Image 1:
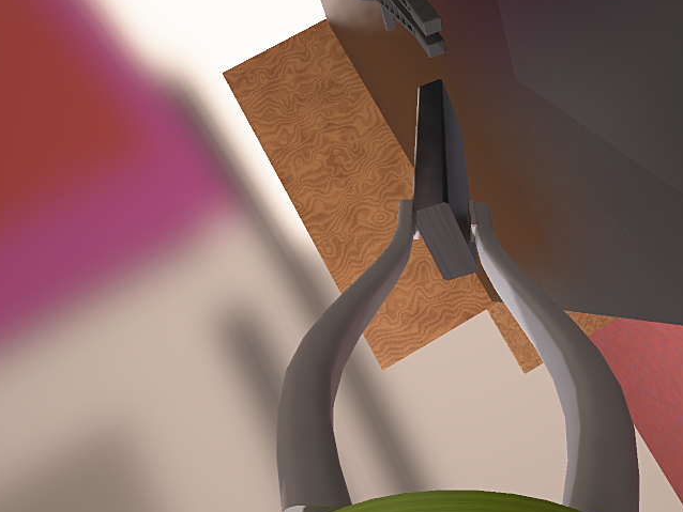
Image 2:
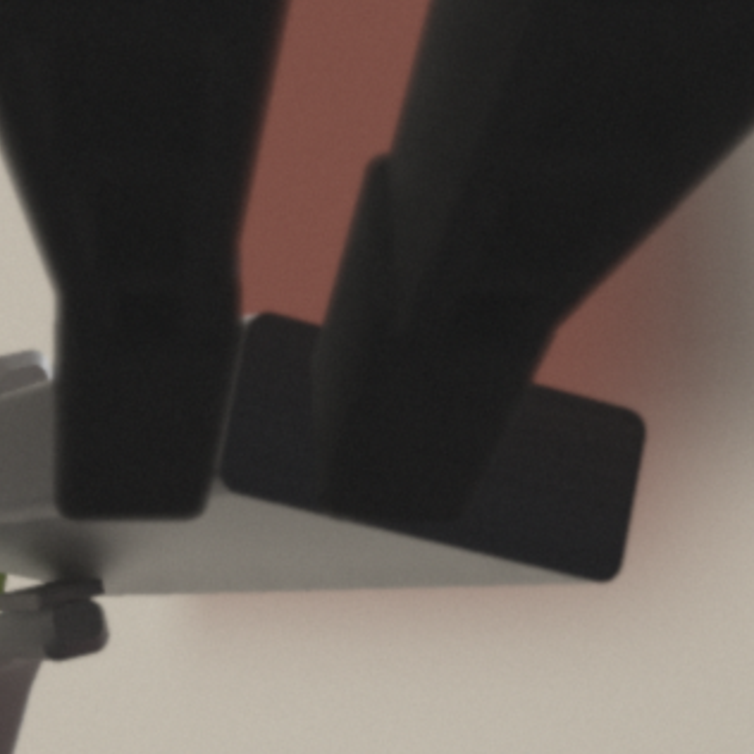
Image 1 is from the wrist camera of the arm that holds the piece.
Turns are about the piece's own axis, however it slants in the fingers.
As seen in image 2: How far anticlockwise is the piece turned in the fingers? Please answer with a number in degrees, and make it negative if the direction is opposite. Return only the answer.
-25.1
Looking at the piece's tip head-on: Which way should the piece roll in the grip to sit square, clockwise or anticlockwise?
anticlockwise
